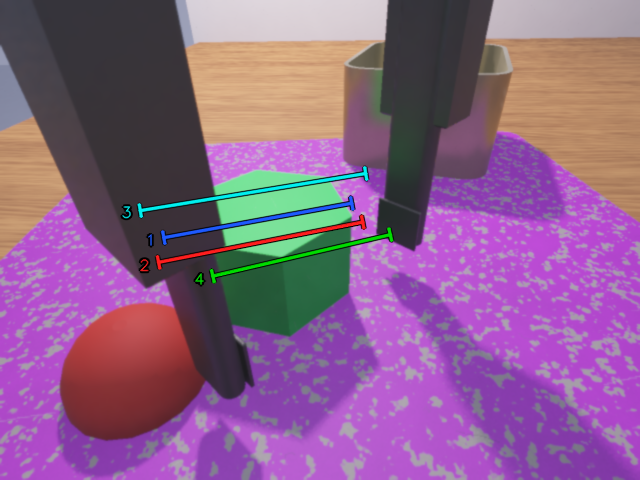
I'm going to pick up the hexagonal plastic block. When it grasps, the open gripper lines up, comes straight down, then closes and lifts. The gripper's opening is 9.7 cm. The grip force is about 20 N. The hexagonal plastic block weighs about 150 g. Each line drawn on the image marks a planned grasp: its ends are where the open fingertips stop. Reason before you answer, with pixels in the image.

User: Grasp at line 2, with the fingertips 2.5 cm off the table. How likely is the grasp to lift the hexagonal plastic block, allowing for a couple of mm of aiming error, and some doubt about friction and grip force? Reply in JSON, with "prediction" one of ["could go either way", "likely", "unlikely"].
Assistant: Open fingertips: [158, 262] and [362, 222]
Way in: clear.
The fingers overlap it by 1.9 cm from their tips.
Width at the pads: 6.7 cm
Once gripped, the pads press on it head-on.
Weight: about 150 g
Center of mass: [271, 245], 0.1 cm horizontally from the middle of where it's gripped
The pads can hold that.
Answer: {"prediction": "likely"}
